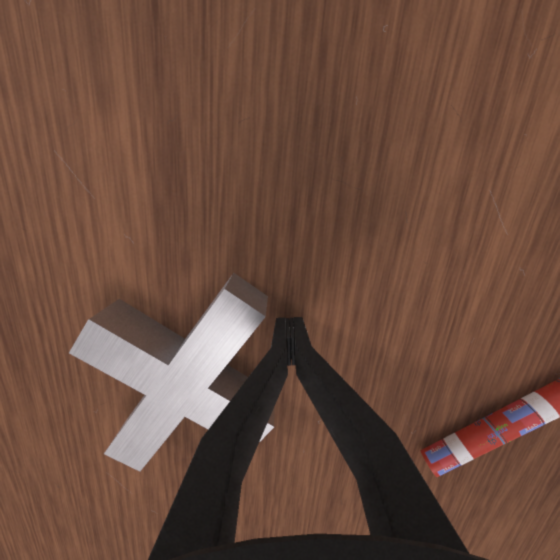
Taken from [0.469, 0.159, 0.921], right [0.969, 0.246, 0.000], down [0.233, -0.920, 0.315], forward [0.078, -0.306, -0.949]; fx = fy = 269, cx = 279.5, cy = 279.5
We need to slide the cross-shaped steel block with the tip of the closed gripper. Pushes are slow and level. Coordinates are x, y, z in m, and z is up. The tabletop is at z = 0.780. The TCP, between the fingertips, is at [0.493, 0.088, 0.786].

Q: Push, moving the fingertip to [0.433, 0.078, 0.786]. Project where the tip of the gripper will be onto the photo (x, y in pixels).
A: [181, 323]

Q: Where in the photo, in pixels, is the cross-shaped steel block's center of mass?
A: [185, 375]

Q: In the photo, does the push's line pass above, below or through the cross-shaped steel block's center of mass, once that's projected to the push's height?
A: Above it

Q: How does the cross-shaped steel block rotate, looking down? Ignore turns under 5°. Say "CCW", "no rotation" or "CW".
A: CCW
